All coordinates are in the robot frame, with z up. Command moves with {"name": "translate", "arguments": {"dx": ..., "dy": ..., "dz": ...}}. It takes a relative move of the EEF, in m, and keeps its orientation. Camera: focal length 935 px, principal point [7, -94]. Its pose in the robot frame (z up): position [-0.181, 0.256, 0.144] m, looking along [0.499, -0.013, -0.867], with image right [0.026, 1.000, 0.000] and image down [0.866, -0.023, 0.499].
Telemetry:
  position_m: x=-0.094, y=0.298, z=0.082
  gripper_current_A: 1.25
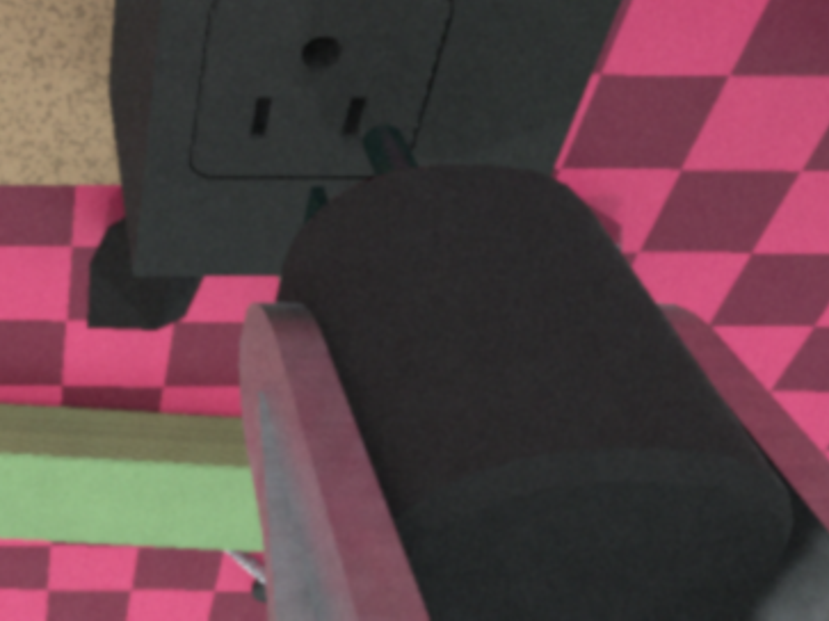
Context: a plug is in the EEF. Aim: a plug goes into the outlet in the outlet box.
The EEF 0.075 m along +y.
{"name": "translate", "arguments": {"dx": 0.000, "dy": 0.075, "dz": 0.000}}
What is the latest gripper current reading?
1.25 A
